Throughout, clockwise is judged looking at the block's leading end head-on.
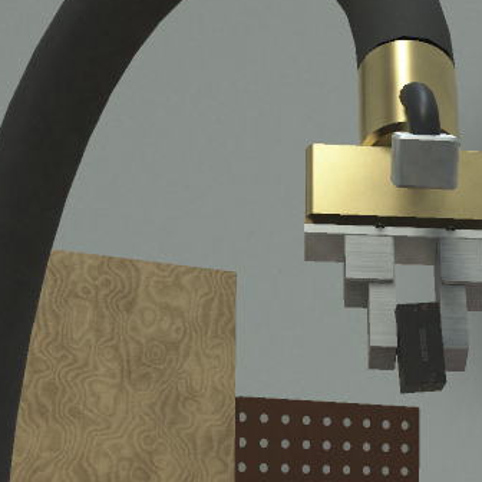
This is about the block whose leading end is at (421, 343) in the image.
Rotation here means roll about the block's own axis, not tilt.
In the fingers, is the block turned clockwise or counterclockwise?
counterclockwise
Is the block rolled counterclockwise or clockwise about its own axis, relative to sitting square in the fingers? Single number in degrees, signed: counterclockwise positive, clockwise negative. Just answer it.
+5
